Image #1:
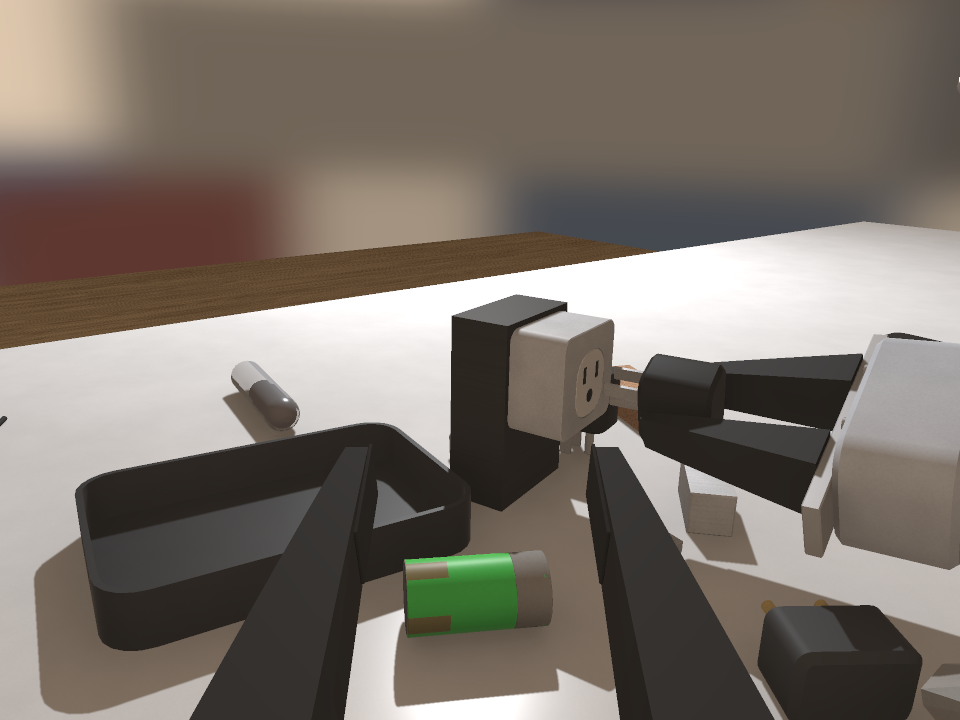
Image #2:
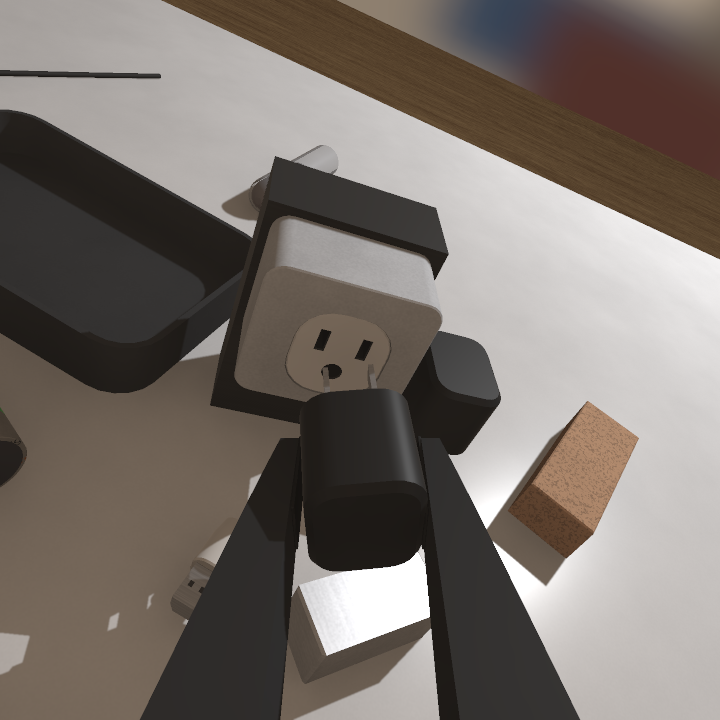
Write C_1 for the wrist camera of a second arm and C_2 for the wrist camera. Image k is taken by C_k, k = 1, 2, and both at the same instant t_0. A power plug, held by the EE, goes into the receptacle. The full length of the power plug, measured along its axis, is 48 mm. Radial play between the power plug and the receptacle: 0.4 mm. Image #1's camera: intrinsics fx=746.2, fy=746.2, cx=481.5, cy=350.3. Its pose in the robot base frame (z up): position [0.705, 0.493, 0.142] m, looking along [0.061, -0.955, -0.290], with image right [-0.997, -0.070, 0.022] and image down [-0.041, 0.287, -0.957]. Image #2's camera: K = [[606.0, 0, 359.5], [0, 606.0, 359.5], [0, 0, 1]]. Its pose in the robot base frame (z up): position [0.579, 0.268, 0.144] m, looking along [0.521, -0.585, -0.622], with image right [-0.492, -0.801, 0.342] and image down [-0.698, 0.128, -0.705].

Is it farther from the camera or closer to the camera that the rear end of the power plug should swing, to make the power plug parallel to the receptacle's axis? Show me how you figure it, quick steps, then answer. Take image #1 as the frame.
Tip at (609, 389)
30 mm back along its center line: (675, 402)
If it were straight, that would be at (673, 403)
The difference has a component of 1.3 px farther from the camera
At about 0.67 px/mm, that's 1.3 / 0.67 = 1.9 mm
Its rear end leans asin(1.9 / 30) = 4° that way, so its tip points closer to the camera
Answer: Closer

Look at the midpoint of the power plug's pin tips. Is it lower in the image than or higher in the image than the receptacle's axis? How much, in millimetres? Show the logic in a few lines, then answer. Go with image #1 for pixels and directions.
Tip at (609, 389), receptacle at (590, 383)
Gap along the axis ≈ 8.0 mm
Pushed straight in, it lands at (593, 385)
Its miss has a component of 2.0 px down in the image
Scale that way ≈ 2.19 px/mm
Offset = 2.0 / 2.19 = 0.9 mm
Answer: Lower, 0.9 mm

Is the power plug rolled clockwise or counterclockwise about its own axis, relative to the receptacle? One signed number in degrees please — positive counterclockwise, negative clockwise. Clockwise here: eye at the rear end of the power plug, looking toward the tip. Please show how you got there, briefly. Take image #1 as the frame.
Across its tip, its midline runs from (608, 375) to (610, 403)
Matched to the receptacle, that would run from (610, 372) to (608, 406)
So it's rolled about 20° counterclockwise
Answer: 20

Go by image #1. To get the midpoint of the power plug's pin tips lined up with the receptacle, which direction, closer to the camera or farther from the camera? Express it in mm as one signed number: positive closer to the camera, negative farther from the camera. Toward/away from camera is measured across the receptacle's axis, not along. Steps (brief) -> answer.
Image #1: tip at (609, 389), receptacle at (590, 383)
Image #2: tip at (348, 385), receptacle at (337, 357)
Let g be the gap along the axis, d the offset away from image #1's camera, and s the offset downward in image #1
s ≈ 0.9 mm
In image #1 it looks 9.1 mm out along the axis: 0.92 g + 0.38 d = 9.1
In image #2 it looks 2.8 mm across the axis (right is positive): 0.77 d - 0.64 s = 2.8
Solving: g = 8.1 mm, d = 4.4 mm
Answer: 4.4

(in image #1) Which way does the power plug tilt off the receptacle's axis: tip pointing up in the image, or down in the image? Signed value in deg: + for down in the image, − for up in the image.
1

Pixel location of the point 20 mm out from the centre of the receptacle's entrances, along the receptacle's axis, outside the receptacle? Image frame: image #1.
(631, 392)

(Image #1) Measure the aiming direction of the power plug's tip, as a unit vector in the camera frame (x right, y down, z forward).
[-0.87, -0.16, 0.46]

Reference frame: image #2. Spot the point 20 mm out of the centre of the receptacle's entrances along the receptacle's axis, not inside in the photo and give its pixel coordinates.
(338, 407)

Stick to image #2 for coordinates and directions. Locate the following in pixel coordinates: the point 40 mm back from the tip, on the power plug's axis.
(362, 504)

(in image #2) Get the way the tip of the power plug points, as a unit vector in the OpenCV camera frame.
[-0.10, -0.69, 0.72]

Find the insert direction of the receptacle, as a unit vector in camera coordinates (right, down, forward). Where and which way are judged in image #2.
[-0.04, -0.67, 0.74]

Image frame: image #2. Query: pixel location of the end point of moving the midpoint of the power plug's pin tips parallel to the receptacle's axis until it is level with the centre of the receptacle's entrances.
(347, 366)
